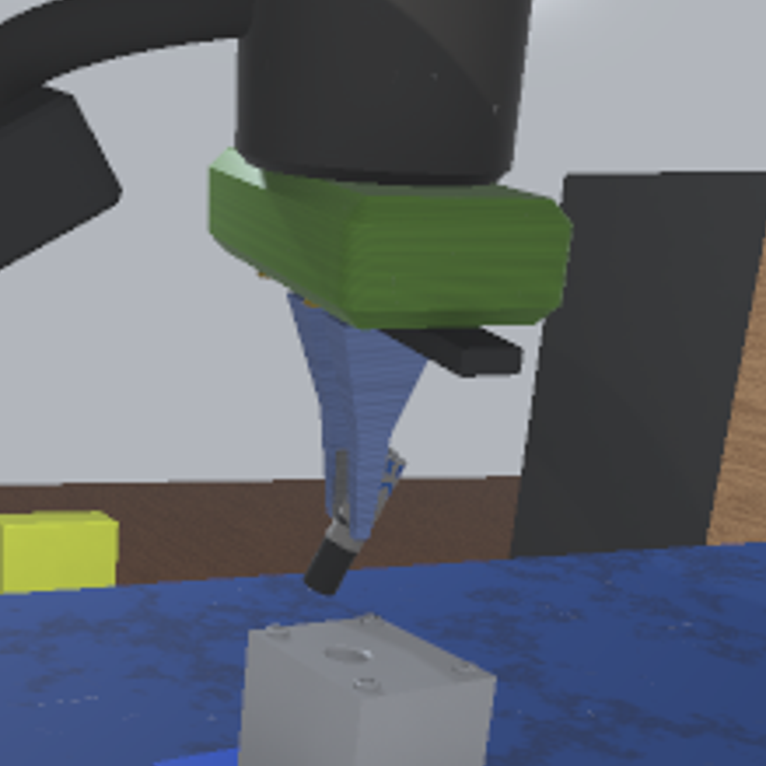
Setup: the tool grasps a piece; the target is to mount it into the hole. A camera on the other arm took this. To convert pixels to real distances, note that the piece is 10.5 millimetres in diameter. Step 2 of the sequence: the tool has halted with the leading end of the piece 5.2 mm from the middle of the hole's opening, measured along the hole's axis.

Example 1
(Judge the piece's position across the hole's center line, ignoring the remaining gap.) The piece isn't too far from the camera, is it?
Yes, it is.

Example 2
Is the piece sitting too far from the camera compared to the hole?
Yes

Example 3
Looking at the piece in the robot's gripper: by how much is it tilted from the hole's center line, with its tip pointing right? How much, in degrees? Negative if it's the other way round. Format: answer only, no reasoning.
-22

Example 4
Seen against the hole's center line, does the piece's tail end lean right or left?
right

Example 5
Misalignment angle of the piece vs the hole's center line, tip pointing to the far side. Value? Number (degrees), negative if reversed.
3

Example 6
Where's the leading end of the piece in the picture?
[318, 587]

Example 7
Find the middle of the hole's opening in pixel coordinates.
[347, 654]

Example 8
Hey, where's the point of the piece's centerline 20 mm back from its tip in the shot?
[350, 528]

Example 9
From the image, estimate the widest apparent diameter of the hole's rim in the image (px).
44

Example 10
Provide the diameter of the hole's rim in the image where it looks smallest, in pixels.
14

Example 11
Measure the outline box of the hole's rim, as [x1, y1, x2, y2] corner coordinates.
[326, 646, 369, 661]

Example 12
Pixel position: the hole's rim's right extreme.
[369, 656]

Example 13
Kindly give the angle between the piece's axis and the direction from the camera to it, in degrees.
72

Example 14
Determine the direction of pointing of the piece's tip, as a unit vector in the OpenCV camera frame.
[-0.46, 0.84, 0.30]

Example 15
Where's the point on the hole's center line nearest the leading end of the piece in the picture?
[349, 634]

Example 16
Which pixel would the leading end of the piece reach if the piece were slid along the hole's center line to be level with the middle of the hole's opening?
[316, 604]

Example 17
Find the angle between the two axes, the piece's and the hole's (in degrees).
22
